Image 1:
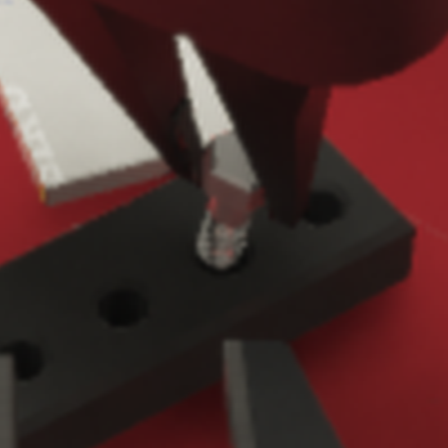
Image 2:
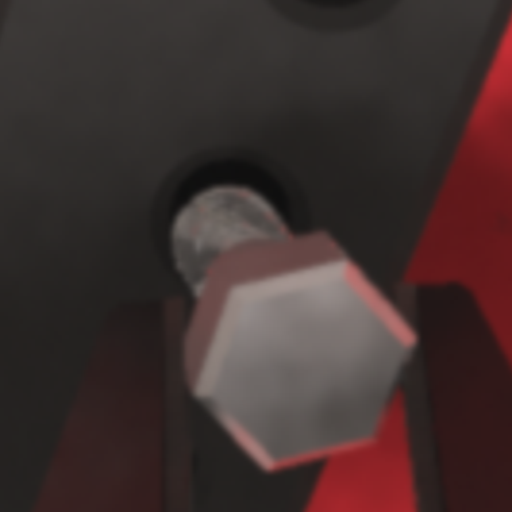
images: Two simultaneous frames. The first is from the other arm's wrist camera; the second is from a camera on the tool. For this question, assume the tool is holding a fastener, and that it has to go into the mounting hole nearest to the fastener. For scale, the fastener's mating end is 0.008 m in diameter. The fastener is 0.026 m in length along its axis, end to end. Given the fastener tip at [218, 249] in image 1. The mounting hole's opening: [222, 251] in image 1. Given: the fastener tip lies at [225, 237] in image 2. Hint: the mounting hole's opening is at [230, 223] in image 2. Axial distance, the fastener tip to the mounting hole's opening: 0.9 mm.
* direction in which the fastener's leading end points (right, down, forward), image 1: [-0.17, 0.49, 0.86]
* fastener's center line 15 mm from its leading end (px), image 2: [270, 308]
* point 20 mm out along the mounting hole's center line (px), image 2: [230, 332]
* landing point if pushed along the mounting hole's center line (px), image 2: [225, 233]
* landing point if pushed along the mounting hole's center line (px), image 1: [218, 253]
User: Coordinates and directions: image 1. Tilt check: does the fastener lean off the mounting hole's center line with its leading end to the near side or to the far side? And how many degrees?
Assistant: 5° to the far side
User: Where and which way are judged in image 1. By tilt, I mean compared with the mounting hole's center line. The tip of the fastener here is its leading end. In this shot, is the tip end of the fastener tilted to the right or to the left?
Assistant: It's tilted to the left.
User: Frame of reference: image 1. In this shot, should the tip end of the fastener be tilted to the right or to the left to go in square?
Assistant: It should be tilted to the right.
